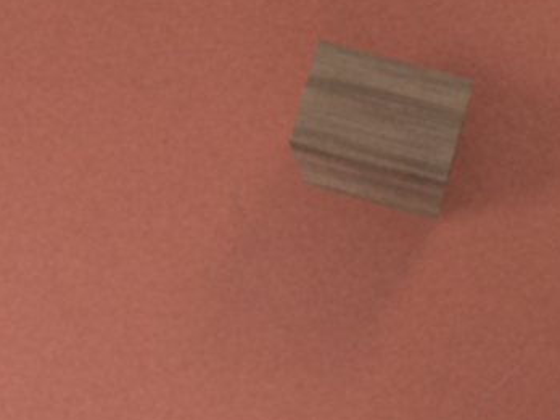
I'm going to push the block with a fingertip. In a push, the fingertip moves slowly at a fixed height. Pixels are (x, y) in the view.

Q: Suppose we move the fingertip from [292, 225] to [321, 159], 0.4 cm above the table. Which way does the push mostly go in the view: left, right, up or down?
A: up

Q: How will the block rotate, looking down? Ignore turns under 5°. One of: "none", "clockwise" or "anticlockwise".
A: clockwise
